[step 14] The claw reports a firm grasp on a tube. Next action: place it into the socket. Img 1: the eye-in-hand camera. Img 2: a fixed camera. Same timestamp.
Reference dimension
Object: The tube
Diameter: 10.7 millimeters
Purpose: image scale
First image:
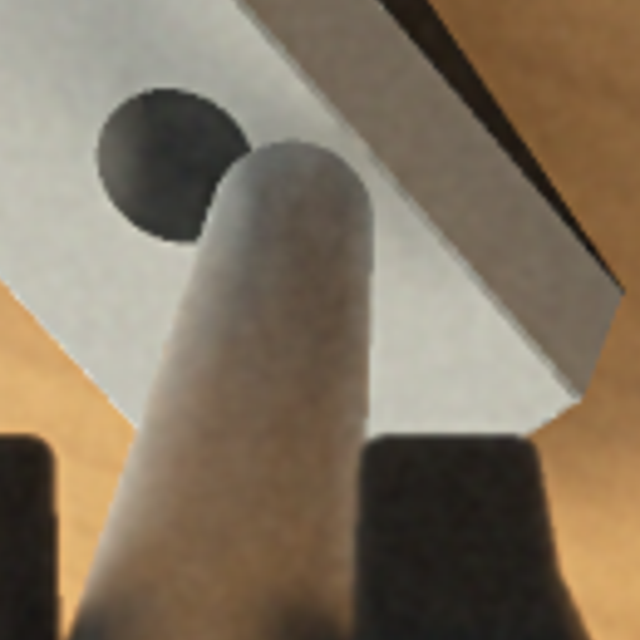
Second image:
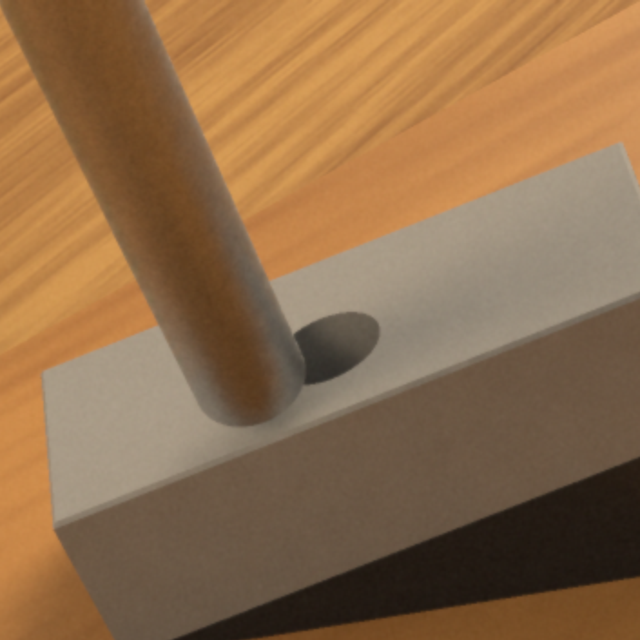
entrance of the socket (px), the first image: (176, 167)
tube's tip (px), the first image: (292, 223)
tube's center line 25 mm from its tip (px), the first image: (279, 292)
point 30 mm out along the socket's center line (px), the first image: (39, 368)
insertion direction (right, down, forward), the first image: [0.22, -0.53, 0.82]
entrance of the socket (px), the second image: (326, 348)
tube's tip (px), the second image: (250, 379)
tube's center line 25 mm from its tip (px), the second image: (173, 216)
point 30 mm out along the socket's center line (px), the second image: (204, 91)
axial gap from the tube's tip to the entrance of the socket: 3 mm
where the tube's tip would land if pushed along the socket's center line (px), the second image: (262, 405)
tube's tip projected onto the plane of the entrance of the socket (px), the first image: (303, 204)

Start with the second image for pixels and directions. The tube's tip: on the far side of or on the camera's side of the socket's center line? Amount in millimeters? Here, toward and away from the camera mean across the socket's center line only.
4 mm to the camera's side

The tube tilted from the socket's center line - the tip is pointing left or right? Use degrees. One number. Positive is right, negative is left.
-1

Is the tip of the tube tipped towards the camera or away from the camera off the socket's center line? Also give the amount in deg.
20 deg away

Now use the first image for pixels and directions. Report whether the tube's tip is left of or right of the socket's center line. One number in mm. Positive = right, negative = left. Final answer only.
9
